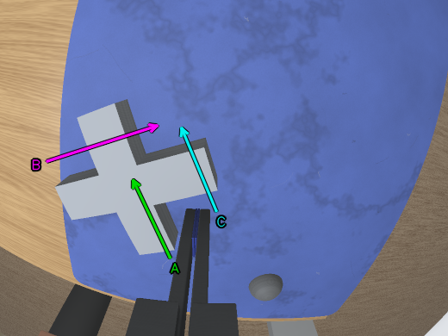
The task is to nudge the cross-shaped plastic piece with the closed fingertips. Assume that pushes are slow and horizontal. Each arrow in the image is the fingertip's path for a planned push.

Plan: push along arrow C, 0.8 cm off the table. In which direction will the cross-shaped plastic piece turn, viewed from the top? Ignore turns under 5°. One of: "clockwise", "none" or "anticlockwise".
anticlockwise
